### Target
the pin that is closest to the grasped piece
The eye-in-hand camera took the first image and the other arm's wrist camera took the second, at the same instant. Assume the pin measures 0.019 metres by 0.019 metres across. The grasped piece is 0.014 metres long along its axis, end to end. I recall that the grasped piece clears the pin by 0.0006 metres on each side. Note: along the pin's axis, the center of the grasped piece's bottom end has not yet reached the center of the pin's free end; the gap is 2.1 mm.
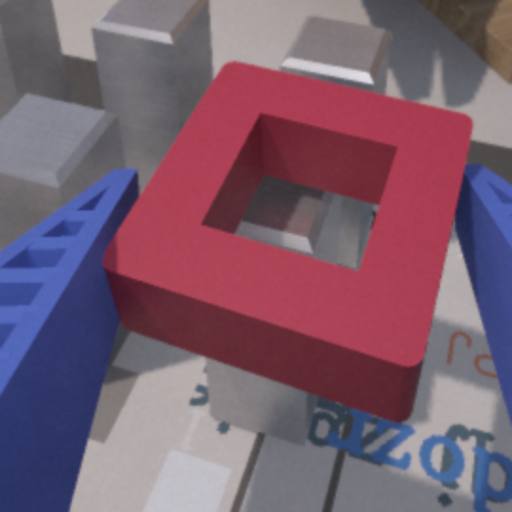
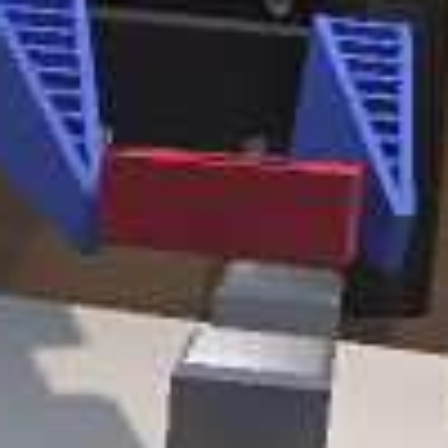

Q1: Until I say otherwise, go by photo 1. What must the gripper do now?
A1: Tilt the grasped piece's back end 5 degrees to the far side, pivoting on its leading end. Turn it 2 degrees counterclockwise, as seen from its back end. Move the grasped piece 4.9 mm left and 13.3 mm to the far side. Then push it straight on.

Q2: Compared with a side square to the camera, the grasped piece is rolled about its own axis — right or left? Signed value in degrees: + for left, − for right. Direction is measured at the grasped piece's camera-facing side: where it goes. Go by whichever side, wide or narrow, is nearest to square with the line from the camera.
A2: 19

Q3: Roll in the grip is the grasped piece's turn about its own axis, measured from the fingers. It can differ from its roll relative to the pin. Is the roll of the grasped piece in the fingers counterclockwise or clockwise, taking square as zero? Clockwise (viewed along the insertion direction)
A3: clockwise

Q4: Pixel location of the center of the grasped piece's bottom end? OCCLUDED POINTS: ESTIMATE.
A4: (304, 245)

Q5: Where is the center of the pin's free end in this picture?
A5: (272, 186)

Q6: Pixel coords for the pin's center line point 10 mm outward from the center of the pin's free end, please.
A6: (272, 139)

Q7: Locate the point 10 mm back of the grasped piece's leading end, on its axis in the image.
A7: (304, 201)

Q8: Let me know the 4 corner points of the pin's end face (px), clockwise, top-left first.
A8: (242, 142), (334, 163), (307, 237), (204, 211)

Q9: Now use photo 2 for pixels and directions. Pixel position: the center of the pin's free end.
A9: (281, 276)

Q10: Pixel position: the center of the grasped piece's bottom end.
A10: (235, 244)

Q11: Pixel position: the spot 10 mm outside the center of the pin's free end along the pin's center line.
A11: (286, 212)

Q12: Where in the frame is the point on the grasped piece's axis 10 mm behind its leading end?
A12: (240, 183)

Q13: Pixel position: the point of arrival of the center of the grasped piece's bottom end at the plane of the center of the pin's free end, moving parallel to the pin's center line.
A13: (234, 256)

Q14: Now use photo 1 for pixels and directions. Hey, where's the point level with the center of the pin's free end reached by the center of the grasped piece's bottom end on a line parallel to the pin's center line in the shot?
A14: (304, 255)
